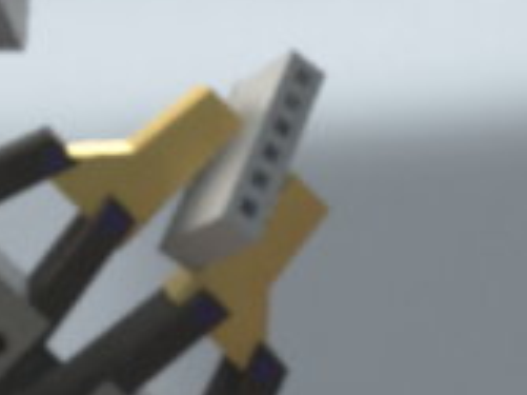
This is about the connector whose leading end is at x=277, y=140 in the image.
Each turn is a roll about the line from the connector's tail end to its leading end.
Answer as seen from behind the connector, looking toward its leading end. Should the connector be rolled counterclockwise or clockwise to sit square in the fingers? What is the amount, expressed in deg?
11.6 degrees counterclockwise
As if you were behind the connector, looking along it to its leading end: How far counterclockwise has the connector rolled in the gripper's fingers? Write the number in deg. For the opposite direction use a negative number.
-11.6
